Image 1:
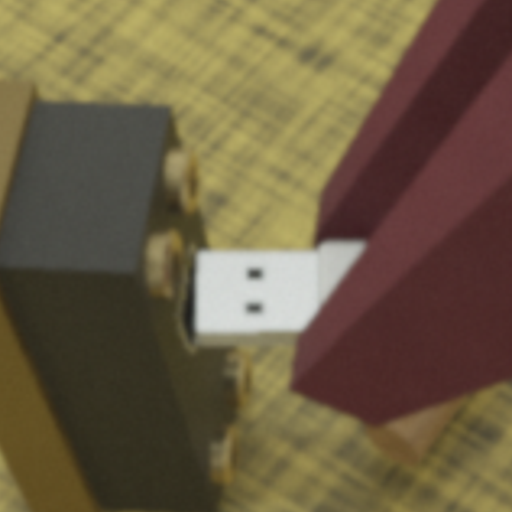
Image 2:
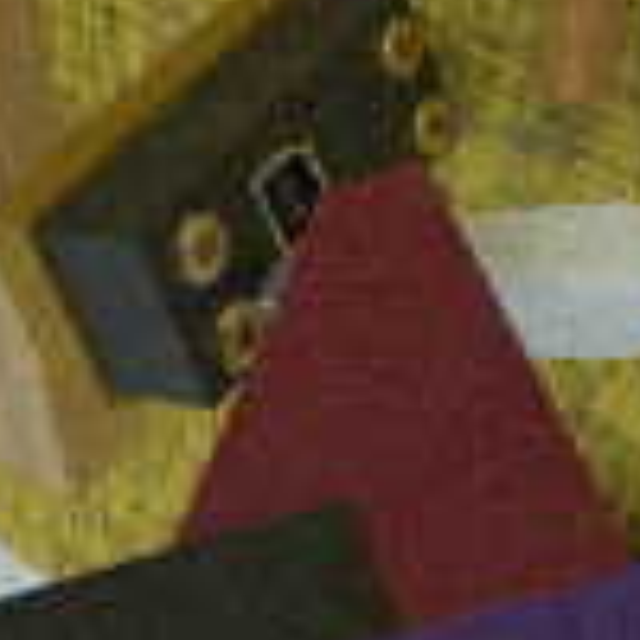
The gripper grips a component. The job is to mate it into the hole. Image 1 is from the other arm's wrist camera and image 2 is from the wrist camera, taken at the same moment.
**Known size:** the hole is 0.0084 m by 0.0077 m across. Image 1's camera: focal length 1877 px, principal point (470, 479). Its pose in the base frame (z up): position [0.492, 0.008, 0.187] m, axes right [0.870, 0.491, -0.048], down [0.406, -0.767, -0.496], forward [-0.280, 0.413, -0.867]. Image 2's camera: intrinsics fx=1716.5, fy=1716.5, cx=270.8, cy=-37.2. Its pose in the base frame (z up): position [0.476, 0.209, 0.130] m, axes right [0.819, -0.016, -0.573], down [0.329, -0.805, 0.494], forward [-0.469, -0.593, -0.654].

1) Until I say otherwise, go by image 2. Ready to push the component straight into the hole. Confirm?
No. Swing the component's tail end 8° toward the bottom of the picture, pivoting on its tip. Roll it 14° clockwise, as seen from its tail end. Shift the component 1.0 cm toward the top of the picture and 0.3 cm to the far side. Then guide it straight in.
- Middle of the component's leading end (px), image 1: (199, 304)
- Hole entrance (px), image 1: (191, 304)
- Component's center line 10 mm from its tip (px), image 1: (301, 304)
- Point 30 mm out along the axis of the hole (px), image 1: (478, 318)
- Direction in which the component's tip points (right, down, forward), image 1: [-1.00, 0.01, -0.04]
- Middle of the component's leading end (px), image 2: (291, 298)
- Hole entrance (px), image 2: (295, 195)
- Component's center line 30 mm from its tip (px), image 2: (553, 283)
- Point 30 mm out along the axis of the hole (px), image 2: (550, 216)
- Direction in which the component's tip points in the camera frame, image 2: [-0.74, 0.17, 0.65]
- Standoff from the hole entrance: 0.3 cm
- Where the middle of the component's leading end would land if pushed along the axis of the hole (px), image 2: (266, 294)
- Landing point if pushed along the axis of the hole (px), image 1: (167, 303)
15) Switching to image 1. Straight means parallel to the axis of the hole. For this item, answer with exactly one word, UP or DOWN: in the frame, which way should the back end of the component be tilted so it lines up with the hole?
DOWN
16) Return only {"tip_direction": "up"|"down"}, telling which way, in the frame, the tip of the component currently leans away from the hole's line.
{"tip_direction": "down"}
